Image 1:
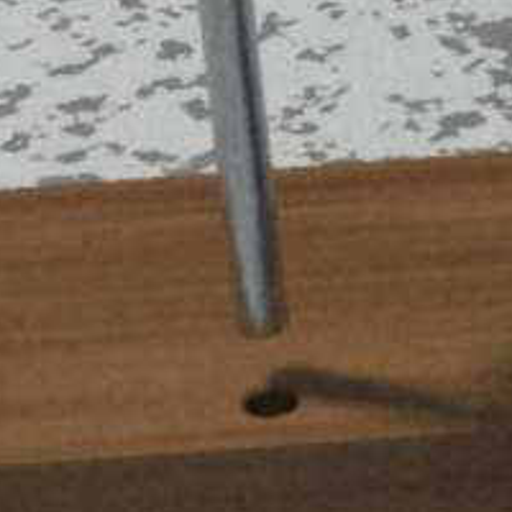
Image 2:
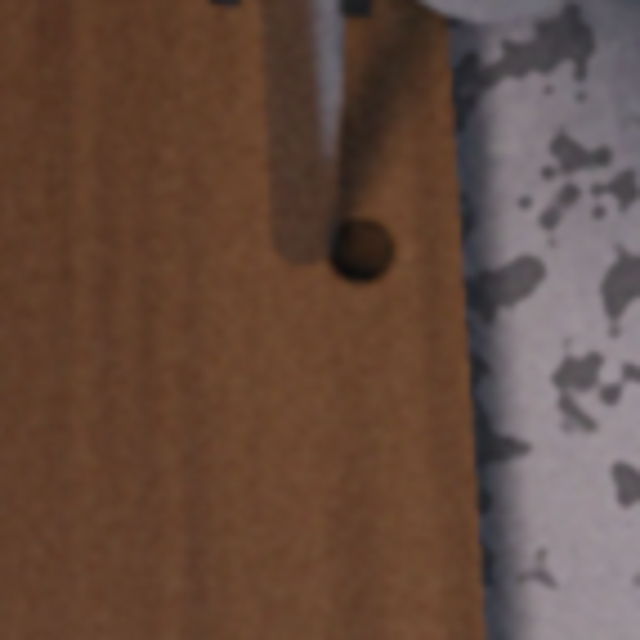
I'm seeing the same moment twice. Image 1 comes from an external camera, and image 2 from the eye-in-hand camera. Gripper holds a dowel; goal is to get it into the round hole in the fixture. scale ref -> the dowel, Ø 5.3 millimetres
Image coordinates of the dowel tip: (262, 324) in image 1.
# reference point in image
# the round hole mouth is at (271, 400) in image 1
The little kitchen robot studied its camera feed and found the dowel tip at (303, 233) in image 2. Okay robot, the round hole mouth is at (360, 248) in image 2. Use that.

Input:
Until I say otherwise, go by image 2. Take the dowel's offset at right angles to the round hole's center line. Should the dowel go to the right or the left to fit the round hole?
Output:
It should go to the right.
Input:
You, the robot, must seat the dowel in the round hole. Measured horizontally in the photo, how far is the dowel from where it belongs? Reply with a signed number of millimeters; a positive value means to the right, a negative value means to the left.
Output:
-4 mm
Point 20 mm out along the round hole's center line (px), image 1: (250, 220)
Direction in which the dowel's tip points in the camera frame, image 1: [0.09, 0.87, 0.48]
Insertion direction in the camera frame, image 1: [0.09, 0.90, 0.44]
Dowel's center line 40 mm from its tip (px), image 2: (303, 48)
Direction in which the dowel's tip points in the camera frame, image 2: [0.00, 0.40, 0.92]
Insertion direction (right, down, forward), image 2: [0.05, 0.39, 0.92]
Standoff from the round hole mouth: 6 mm
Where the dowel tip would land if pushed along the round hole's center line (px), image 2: (307, 255)
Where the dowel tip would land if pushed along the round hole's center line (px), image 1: (268, 376)
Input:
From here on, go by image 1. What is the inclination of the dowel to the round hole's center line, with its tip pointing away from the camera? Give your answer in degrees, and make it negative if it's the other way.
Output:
3
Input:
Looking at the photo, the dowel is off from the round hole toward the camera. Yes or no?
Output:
No
